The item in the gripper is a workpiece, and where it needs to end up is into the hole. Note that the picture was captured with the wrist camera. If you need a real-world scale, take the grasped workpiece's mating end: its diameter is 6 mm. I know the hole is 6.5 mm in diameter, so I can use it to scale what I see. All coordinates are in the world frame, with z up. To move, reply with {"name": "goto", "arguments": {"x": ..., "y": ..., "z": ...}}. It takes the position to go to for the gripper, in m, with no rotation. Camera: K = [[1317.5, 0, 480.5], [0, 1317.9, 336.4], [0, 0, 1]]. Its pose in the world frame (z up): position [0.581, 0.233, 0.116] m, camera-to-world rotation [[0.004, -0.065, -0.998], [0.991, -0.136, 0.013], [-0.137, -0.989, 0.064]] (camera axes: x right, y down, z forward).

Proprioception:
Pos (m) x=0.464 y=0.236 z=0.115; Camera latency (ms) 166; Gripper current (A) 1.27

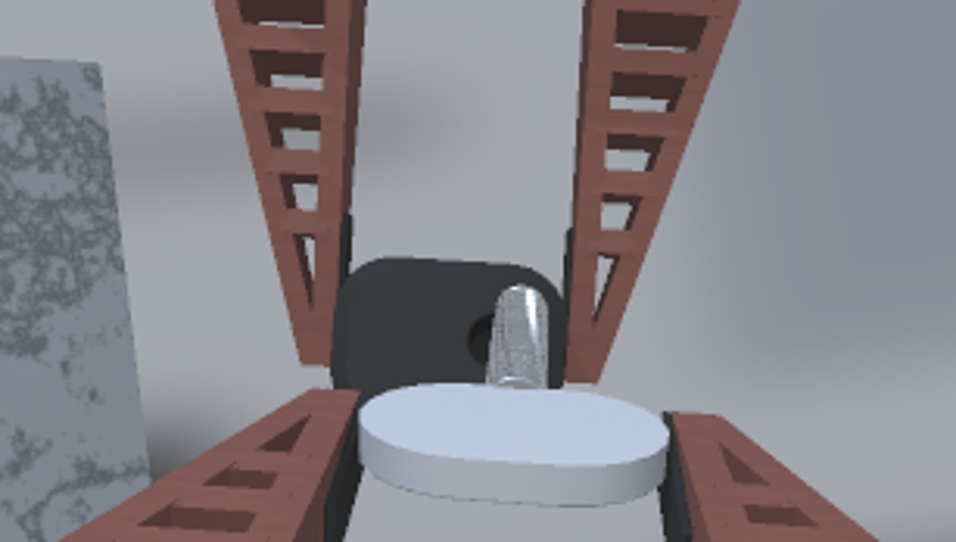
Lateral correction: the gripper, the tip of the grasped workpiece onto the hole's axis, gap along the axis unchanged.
{"name": "goto", "arguments": {"x": 0.464, "y": 0.233, "z": 0.113}}

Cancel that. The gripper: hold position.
{"name": "goto", "arguments": {"x": 0.464, "y": 0.236, "z": 0.115}}
